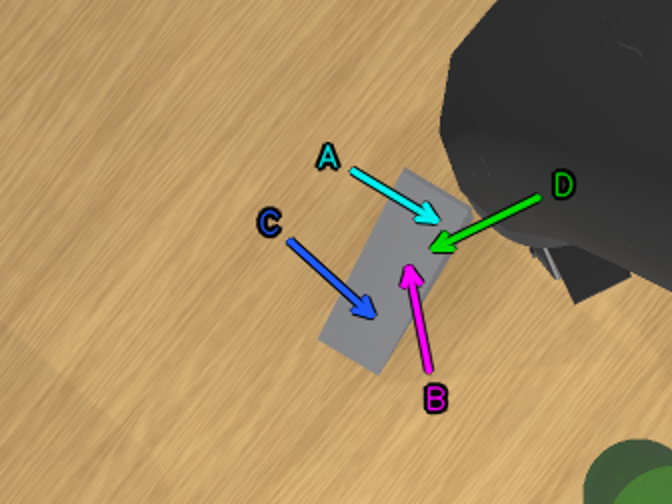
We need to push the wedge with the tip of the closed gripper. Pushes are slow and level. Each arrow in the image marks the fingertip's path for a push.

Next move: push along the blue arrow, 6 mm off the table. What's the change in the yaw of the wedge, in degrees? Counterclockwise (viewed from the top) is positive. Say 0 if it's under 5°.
36
